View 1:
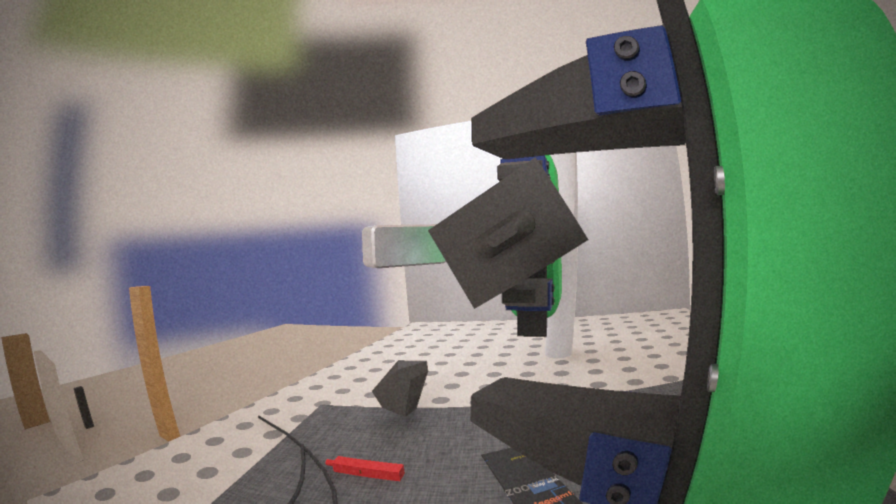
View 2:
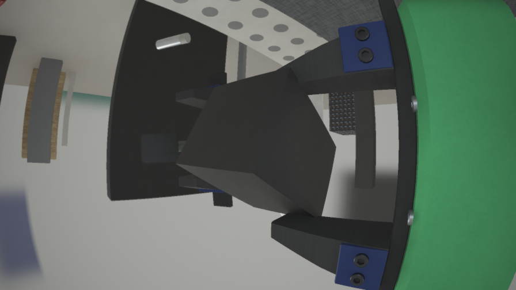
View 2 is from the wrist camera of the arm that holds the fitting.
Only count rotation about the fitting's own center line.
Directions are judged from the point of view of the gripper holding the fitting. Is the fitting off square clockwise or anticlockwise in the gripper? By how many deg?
30.1° clockwise
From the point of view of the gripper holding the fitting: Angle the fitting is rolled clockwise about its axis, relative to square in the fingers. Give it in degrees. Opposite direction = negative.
+30.1
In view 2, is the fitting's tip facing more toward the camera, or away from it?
Away
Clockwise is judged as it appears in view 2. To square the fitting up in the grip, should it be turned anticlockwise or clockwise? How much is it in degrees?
30.1° anticlockwise
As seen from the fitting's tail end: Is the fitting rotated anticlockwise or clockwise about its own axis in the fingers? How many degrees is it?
30.1° clockwise
